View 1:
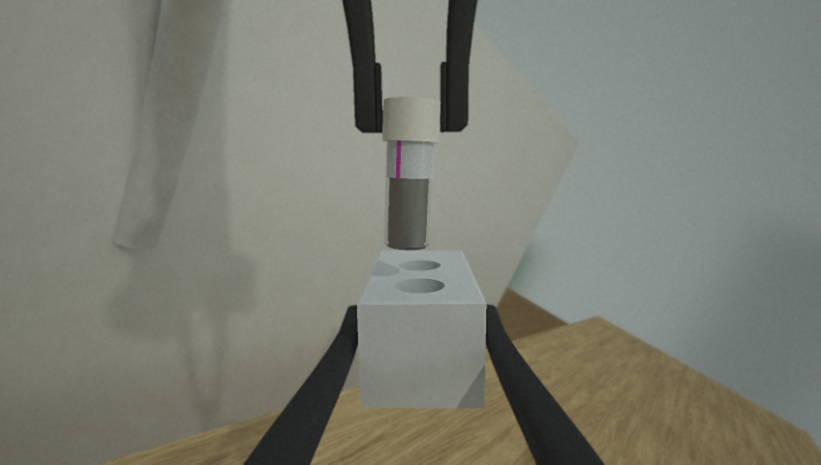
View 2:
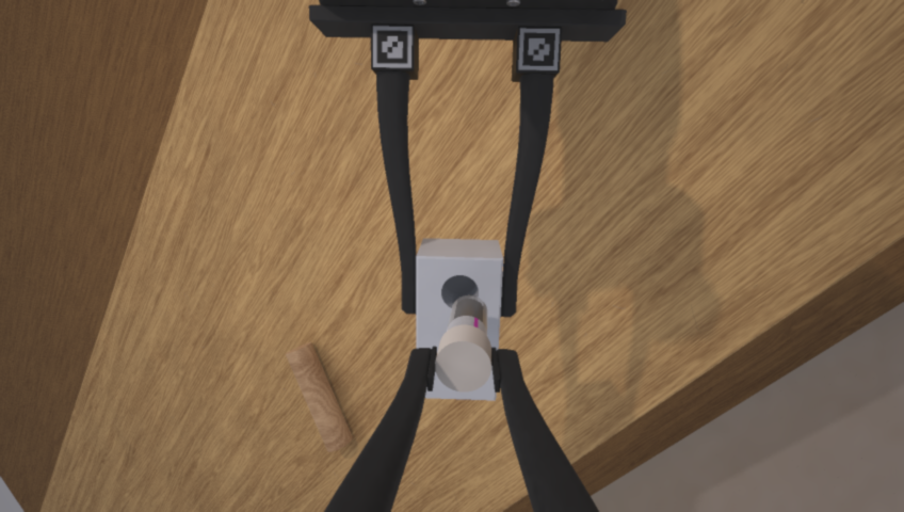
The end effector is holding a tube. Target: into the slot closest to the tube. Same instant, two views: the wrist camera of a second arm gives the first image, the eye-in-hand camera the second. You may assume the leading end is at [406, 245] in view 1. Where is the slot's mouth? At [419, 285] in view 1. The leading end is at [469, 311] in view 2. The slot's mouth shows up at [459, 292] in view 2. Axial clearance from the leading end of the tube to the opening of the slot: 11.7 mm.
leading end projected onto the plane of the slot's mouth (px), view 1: [407, 282]
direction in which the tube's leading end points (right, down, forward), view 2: [0.08, -0.27, 0.96]
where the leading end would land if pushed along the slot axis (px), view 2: [469, 300]
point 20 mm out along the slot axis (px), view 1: [419, 220]

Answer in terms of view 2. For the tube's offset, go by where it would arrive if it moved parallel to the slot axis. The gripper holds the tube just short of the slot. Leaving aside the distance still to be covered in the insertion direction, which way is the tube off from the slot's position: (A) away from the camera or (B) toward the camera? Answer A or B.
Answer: A

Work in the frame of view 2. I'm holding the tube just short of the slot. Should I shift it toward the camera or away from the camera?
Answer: I should shift it toward the camera.
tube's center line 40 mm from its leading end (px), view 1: [411, 111]
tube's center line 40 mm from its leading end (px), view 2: [463, 362]
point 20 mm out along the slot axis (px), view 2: [459, 312]

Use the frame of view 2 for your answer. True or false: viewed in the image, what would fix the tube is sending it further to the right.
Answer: False

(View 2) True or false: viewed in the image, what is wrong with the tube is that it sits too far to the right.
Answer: True
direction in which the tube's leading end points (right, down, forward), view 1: [-0.04, 0.98, 0.17]

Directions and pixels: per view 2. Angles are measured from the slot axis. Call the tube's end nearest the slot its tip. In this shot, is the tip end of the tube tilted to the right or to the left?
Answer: It's tilted to the right.

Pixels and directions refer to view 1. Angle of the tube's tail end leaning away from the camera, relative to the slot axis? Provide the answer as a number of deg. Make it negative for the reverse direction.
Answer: 0
